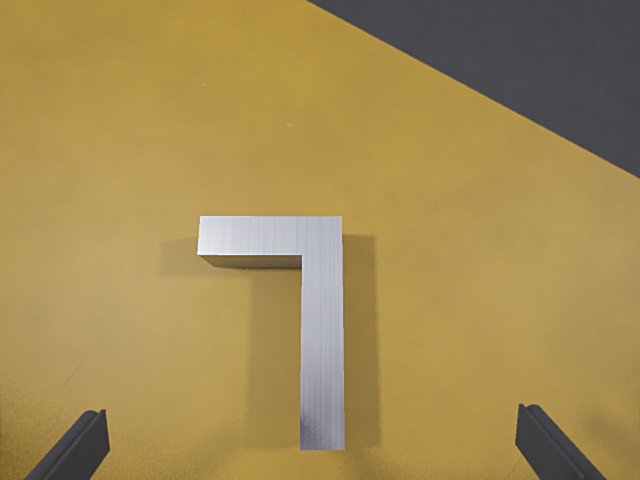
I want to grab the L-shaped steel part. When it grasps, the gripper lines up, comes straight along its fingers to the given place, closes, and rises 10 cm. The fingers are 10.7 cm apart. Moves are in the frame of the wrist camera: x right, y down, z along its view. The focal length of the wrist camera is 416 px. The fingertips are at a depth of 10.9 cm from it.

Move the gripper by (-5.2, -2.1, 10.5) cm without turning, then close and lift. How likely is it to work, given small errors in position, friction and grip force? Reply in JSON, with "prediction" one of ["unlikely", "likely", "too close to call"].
{"prediction": "unlikely"}

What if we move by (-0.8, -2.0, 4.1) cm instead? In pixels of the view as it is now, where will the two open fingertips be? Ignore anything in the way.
(143, 321) and (439, 318)

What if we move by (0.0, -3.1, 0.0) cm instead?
(108, 309) and (516, 305)

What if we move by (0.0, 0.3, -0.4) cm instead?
(99, 448) and (524, 441)

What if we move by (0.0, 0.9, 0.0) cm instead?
(108, 462) and (516, 456)

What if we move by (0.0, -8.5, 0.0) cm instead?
(108, 104) and (516, 104)

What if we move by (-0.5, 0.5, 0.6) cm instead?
(102, 438) and (489, 433)

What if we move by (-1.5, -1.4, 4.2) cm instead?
(126, 337) and (420, 334)
